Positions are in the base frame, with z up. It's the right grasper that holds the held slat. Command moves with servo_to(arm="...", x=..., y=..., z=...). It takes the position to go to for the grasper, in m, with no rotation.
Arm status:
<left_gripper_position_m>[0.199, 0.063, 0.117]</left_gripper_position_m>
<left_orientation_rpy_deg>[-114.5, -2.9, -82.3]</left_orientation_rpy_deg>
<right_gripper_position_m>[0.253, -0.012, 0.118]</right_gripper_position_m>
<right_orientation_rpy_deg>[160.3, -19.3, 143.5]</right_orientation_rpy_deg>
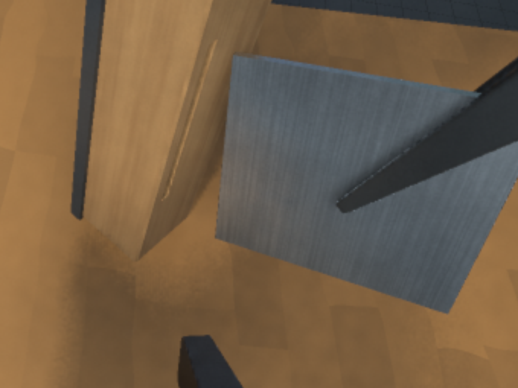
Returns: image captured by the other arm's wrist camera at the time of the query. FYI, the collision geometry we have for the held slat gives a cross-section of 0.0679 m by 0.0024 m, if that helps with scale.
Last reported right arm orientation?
[160.3, -19.3, 143.5]
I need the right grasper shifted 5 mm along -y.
servo_to(arm="right", x=0.253, y=-0.017, z=0.118)
